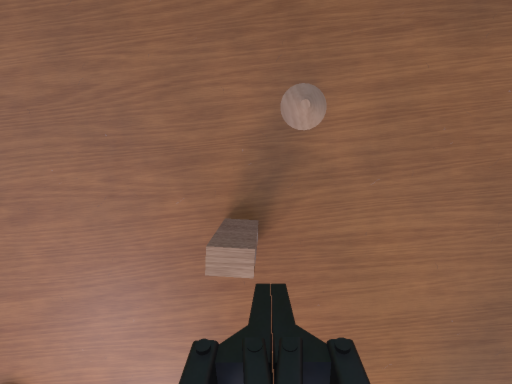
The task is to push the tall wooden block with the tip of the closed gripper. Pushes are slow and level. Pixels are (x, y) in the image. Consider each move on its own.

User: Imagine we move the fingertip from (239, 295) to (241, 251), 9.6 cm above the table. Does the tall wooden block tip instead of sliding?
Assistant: Yes

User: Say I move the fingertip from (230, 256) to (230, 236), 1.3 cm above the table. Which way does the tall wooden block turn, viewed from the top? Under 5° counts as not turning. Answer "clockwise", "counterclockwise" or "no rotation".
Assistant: clockwise

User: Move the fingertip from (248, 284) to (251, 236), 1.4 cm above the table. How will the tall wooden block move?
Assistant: It slides, and turns counterclockwise by about 20° (seen from above).
